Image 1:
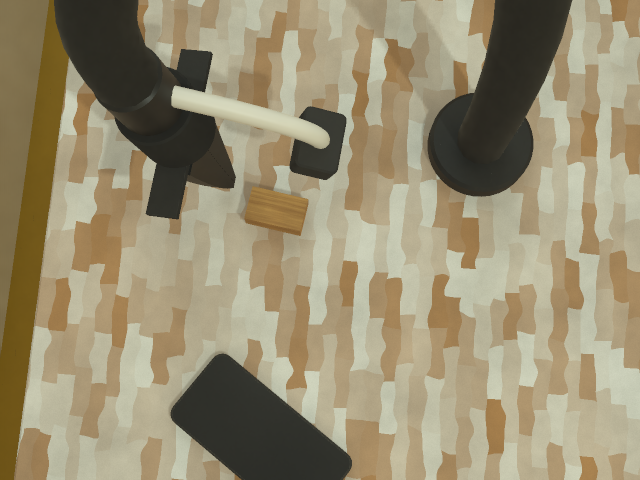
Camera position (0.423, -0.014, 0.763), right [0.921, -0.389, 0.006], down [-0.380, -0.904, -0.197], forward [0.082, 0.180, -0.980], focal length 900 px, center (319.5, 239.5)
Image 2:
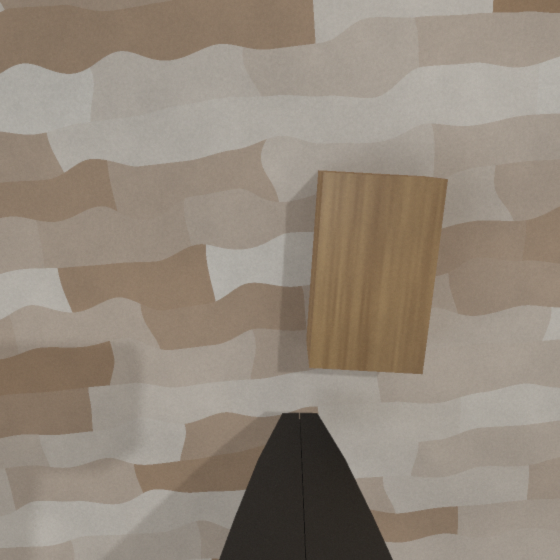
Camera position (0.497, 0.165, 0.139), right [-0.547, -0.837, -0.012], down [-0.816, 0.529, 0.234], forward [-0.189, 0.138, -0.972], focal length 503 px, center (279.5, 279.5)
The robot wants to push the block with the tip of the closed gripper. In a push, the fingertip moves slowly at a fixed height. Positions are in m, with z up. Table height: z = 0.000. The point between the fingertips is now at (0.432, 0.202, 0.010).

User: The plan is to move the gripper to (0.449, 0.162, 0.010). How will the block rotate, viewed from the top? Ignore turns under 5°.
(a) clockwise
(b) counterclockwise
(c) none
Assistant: b

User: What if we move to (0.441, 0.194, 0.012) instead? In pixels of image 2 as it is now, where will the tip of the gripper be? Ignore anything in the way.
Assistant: (306, 393)
